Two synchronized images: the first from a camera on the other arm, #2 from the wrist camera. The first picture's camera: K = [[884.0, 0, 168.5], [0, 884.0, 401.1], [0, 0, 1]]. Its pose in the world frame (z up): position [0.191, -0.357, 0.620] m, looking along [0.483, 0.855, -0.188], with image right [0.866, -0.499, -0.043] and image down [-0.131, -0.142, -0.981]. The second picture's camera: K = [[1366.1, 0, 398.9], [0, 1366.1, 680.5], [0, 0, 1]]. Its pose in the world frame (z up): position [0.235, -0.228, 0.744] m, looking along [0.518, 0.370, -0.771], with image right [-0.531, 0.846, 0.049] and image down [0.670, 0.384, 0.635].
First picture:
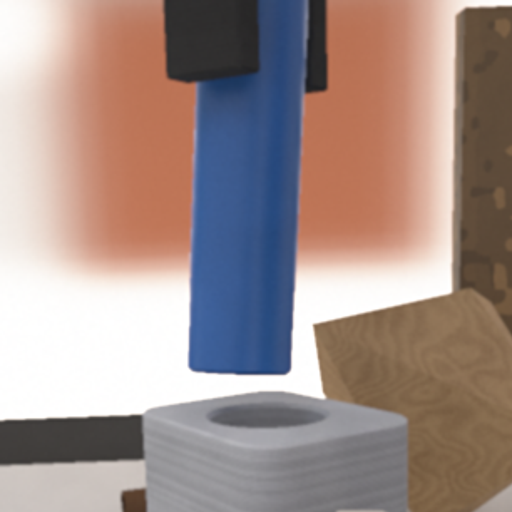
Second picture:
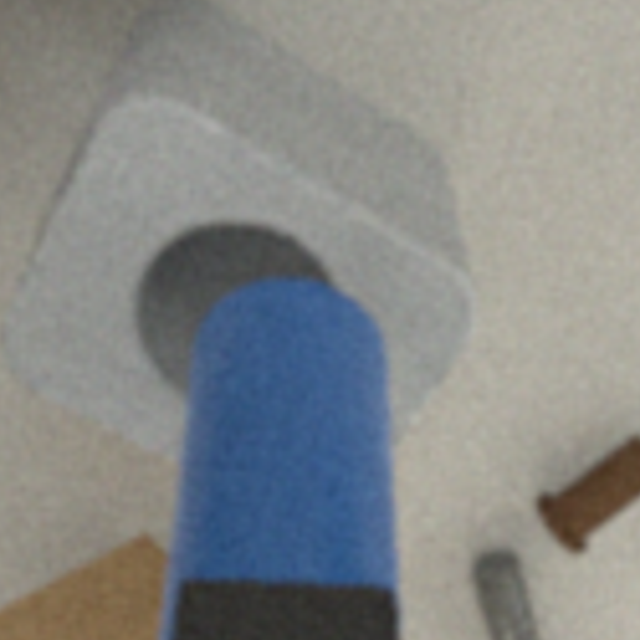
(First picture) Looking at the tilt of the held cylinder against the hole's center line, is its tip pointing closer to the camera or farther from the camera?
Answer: closer

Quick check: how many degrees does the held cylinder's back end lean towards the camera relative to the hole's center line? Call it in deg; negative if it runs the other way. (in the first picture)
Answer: -7

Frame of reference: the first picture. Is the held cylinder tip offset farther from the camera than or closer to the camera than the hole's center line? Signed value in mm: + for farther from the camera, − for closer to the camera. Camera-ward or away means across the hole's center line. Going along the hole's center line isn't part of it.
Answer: 3.4

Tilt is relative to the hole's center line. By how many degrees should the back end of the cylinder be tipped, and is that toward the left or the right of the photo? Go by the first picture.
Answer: 4°, toward the left.

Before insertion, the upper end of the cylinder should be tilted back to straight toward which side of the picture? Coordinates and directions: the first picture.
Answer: Left

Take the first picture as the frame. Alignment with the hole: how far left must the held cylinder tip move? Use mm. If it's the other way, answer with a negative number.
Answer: -6.2

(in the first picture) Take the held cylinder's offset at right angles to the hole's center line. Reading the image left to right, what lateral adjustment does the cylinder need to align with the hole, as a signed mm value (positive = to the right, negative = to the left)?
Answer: +6.2 mm

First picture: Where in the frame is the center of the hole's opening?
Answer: (267,414)

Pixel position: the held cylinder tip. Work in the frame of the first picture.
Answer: (238,374)

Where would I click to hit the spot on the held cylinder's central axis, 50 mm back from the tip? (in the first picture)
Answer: (247,150)

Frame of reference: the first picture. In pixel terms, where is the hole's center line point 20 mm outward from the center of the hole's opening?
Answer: (265,326)

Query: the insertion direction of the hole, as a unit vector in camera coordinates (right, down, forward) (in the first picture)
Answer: [0.04, 0.98, 0.19]

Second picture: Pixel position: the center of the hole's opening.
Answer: (236,324)

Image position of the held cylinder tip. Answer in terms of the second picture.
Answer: (291,359)

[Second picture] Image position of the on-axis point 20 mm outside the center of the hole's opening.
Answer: (229,398)

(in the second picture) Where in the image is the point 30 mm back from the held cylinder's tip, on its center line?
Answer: (286,518)

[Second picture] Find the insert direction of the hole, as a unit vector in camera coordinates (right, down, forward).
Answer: [-0.05, -0.64, 0.77]

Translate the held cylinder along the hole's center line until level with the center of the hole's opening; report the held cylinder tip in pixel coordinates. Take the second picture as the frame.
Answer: (291,328)

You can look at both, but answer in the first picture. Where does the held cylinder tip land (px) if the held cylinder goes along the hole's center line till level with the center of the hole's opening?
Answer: (240,412)
